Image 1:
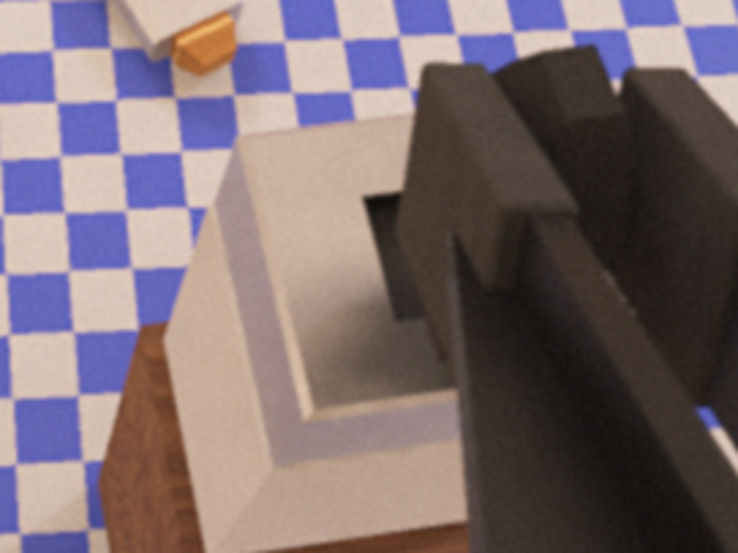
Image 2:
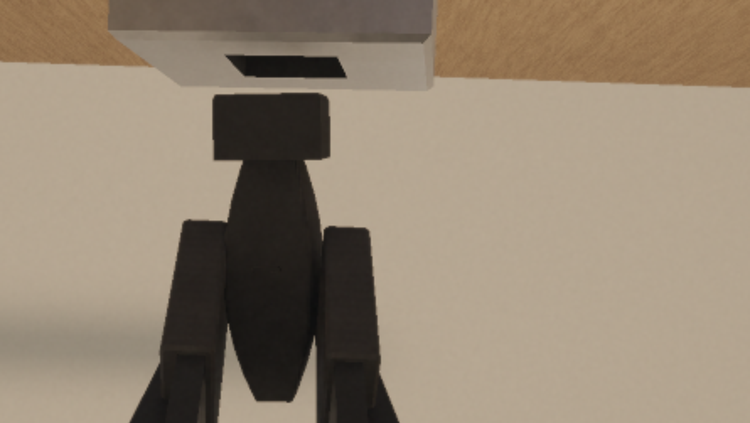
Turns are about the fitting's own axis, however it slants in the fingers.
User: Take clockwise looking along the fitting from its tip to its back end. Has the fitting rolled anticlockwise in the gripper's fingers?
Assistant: no

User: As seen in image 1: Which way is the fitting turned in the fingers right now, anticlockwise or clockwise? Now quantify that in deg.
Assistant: 8° anticlockwise

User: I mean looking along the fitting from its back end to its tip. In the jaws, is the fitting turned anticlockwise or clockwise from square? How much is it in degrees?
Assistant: 8° anticlockwise

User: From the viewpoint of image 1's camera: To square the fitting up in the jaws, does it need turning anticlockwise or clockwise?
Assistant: clockwise

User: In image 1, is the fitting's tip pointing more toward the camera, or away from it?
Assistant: away
